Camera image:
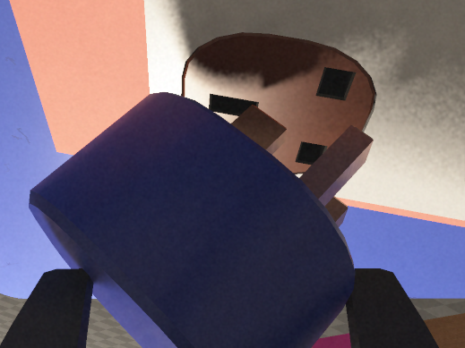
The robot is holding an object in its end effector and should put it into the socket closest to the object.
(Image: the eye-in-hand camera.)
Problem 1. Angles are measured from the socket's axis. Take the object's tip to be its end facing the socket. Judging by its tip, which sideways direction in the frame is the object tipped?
Right
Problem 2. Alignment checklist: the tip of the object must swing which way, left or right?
left
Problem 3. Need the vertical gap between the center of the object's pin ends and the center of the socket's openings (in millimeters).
9
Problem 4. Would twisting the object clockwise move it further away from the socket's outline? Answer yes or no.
No
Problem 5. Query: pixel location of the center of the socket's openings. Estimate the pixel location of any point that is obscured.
x=272, y=113
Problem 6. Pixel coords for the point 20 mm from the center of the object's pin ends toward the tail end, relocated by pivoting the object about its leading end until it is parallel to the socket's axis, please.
x=291, y=250
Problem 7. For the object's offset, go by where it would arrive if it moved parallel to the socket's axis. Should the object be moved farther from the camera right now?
Yes
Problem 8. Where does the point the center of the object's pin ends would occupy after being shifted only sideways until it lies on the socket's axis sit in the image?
x=266, y=152
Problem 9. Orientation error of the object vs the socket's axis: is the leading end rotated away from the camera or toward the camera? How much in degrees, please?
2° toward
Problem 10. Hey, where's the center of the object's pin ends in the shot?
x=303, y=145
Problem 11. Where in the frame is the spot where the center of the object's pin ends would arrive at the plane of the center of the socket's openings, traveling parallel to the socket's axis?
x=307, y=105
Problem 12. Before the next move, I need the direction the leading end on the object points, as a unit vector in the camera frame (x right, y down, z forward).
[0.69, -0.62, 0.38]
